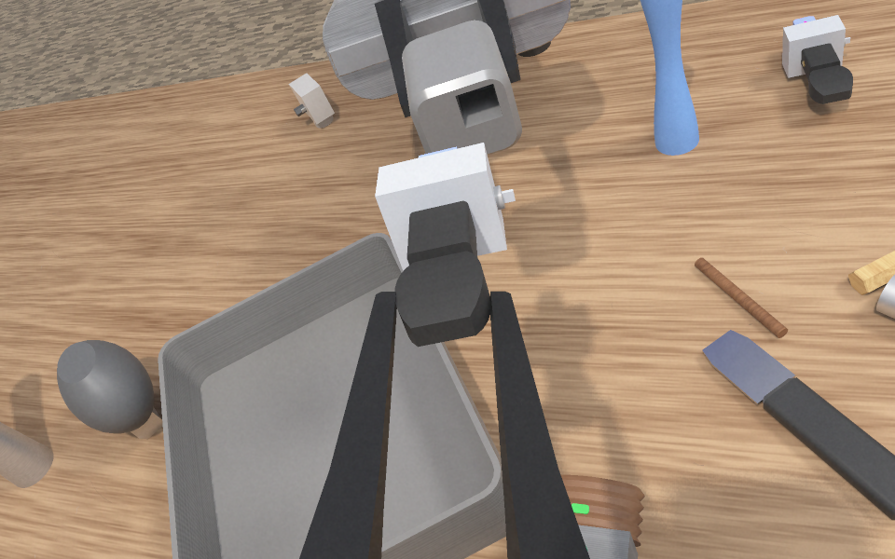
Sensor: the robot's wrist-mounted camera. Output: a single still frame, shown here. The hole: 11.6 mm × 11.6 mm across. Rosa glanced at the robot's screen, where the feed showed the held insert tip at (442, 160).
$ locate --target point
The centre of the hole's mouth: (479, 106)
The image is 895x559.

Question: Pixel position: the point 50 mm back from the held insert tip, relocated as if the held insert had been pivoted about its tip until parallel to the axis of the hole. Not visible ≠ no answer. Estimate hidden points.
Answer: (467, 290)
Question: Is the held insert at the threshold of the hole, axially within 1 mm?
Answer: No
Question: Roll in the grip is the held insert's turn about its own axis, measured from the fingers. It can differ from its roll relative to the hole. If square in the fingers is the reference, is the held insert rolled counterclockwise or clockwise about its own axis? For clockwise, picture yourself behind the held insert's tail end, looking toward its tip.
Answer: Counterclockwise
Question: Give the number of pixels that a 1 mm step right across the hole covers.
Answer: 3.4
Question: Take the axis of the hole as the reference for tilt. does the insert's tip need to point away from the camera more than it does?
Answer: no
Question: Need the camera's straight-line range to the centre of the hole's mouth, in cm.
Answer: 21.4 cm
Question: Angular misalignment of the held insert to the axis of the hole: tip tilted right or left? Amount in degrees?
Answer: Right, 5°
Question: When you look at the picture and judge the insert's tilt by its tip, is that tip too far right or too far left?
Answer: The tip is too far right.
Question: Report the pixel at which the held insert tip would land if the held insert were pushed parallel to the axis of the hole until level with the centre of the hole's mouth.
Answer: (434, 118)
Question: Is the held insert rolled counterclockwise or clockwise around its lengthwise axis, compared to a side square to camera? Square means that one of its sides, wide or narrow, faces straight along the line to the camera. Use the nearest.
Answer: Counterclockwise
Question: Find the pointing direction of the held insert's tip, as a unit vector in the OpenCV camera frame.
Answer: [-0.01, -0.62, 0.79]
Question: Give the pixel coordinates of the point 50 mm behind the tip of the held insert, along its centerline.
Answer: (443, 270)
